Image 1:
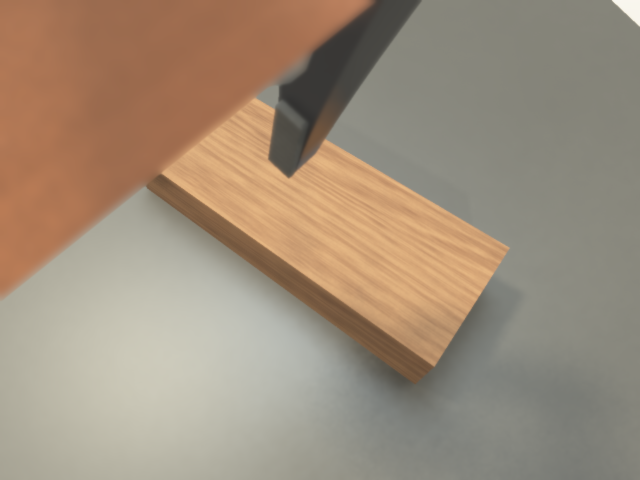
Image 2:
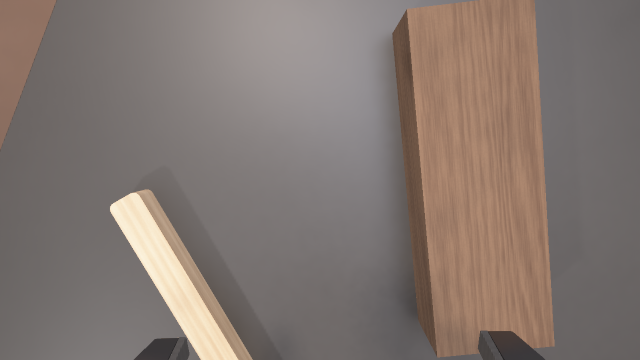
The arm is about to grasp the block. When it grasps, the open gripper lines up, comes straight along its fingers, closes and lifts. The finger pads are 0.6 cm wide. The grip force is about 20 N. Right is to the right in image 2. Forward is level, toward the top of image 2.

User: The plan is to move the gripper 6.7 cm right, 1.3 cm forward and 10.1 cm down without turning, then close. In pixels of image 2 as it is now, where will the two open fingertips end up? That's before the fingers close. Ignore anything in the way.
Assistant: (381, 223) and (532, 219)

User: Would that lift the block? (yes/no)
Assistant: yes

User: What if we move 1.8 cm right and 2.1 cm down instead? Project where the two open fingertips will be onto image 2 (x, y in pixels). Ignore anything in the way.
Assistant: (266, 311) and (509, 306)
